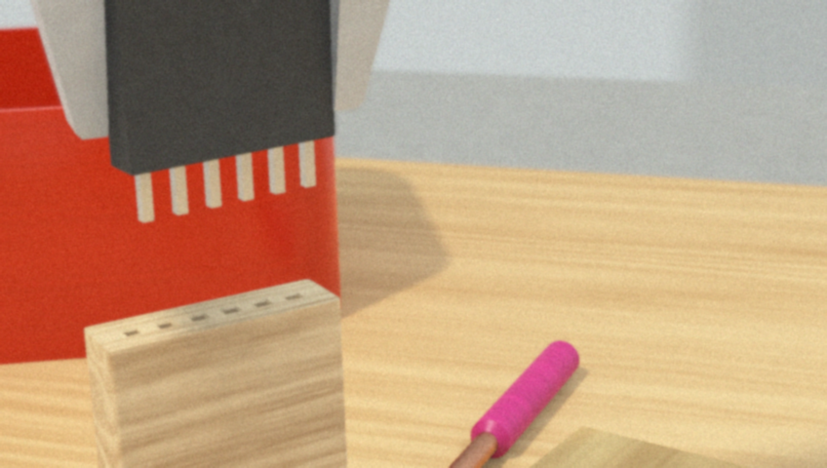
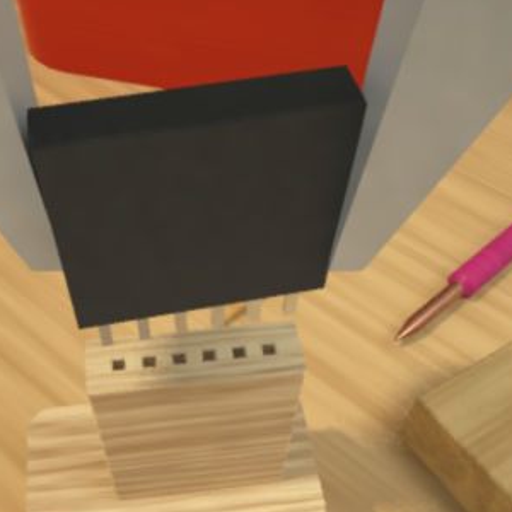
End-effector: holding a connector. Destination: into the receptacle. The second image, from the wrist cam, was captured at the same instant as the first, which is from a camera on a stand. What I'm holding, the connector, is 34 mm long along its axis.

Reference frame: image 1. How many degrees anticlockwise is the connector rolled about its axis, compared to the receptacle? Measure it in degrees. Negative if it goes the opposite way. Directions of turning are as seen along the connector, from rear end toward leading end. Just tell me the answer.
5

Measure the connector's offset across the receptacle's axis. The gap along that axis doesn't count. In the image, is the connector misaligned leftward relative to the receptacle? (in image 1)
No

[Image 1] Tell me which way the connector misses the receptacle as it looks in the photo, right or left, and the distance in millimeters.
Right, 3 millimeters

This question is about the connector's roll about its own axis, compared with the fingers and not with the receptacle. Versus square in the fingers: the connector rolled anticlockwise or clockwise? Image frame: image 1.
Anticlockwise

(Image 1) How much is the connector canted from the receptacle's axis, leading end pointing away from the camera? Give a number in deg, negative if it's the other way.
1

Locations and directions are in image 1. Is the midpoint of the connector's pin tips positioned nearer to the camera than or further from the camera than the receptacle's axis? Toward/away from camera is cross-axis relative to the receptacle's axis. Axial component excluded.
Nearer

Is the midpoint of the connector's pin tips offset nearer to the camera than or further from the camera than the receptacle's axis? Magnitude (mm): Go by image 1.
8 mm nearer
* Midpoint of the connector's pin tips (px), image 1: (230, 202)
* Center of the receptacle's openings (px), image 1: (214, 313)
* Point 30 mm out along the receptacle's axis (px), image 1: (200, 113)
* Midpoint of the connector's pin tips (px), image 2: (199, 325)
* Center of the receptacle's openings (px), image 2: (194, 356)
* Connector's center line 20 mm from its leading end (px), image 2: (197, 217)
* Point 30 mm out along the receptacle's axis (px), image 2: (190, 223)
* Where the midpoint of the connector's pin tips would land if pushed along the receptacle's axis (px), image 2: (200, 398)
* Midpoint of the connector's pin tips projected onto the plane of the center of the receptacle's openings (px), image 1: (239, 330)
